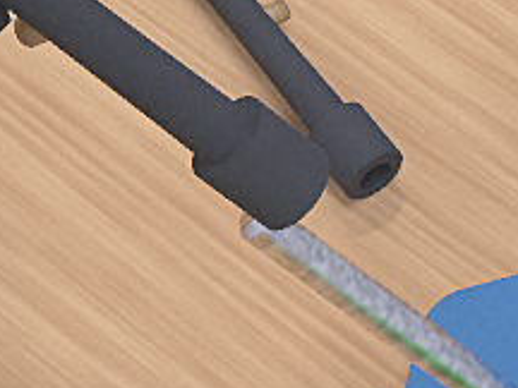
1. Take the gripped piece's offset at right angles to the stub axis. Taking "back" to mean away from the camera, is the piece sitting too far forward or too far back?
too far forward
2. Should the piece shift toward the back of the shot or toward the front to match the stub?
Toward the back
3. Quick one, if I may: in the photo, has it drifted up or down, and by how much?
Up, 6 mm
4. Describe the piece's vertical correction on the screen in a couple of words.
Move it down
